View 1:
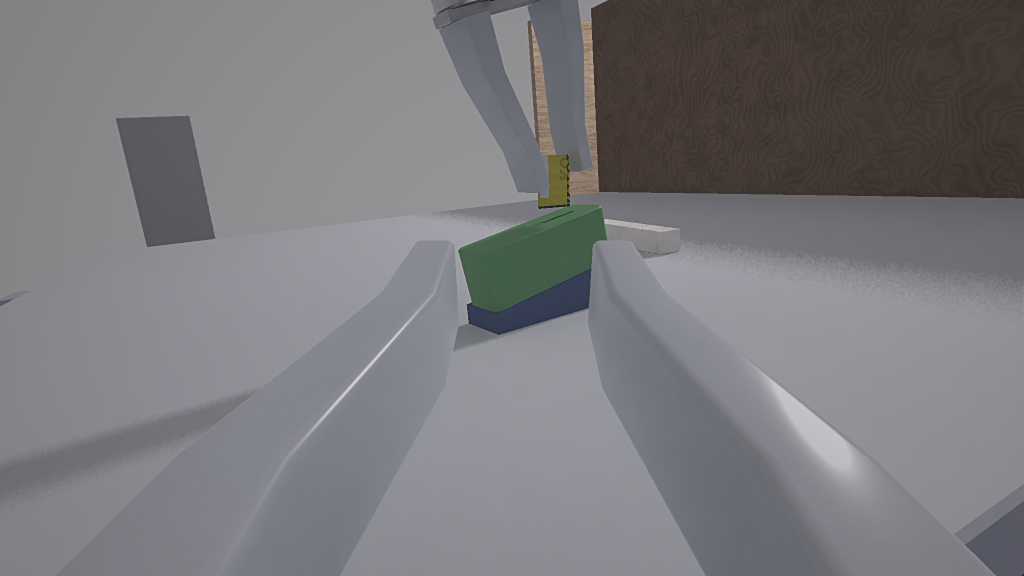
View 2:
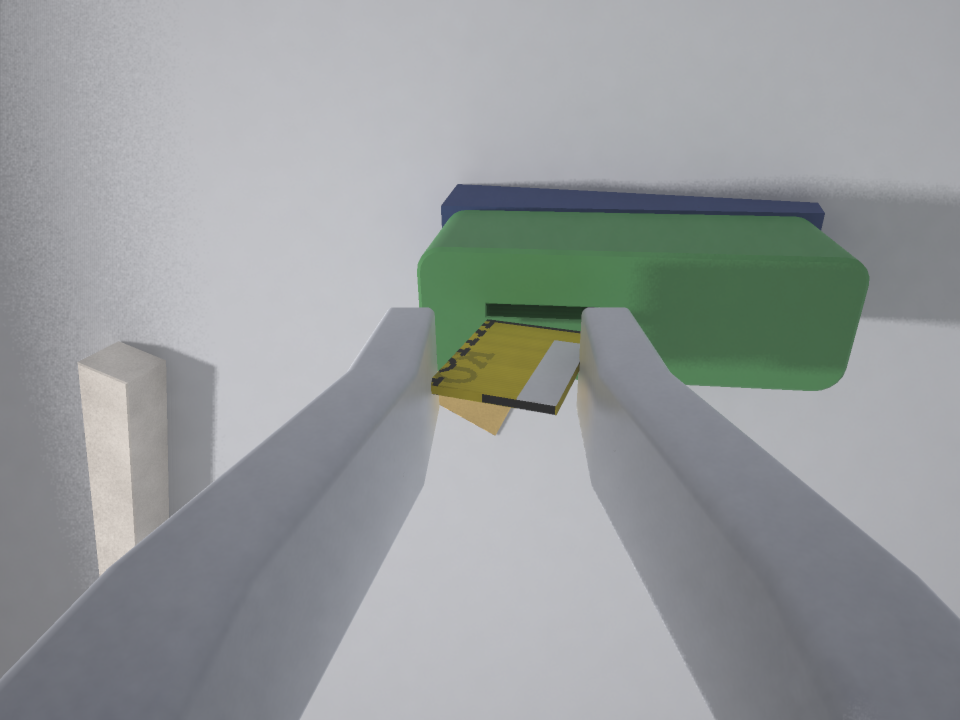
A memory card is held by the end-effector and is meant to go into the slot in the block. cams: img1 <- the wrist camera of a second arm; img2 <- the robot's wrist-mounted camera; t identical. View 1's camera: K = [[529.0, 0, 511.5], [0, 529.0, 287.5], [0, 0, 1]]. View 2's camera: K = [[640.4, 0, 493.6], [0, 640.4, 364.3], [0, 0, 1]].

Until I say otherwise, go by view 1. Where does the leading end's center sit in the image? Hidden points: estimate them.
(554,207)
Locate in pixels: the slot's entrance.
(558,216)
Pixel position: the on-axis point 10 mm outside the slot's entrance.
(554,201)
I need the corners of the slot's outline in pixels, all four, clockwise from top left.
(541,222), (570,211), (574,211), (544,222)
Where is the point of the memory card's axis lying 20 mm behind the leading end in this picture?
(553,174)
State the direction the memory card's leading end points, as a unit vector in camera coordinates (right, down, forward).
[0.04, 0.98, 0.20]
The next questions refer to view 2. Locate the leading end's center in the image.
(539,330)
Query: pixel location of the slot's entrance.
(541,312)
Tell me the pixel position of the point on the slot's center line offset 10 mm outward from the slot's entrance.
(538,330)
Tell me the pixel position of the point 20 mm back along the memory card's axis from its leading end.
(511,369)
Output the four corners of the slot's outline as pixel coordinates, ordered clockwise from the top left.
(486,303), (598,307), (597,320), (486,316)
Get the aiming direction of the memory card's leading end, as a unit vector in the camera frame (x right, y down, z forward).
[0.33, -0.42, 0.84]
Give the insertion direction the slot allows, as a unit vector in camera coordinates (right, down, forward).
[0.12, -0.45, 0.89]
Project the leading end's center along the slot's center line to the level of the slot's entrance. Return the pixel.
(541,319)
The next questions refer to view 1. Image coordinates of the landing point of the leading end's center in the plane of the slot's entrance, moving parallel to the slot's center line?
(556,216)
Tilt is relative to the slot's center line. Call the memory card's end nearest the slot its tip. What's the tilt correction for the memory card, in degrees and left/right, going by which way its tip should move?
10.0° right
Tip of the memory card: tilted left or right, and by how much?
Left by 10.0°
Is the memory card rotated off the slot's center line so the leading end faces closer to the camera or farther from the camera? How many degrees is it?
7.8° closer
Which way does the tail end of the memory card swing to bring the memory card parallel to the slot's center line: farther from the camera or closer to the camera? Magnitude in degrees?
7.8° closer
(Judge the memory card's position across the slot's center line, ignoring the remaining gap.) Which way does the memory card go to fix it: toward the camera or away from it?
Toward the camera, 1.3 mm.
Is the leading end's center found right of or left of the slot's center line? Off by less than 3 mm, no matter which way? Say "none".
none
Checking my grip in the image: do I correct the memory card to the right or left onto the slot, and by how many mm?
Right, 1.1 mm
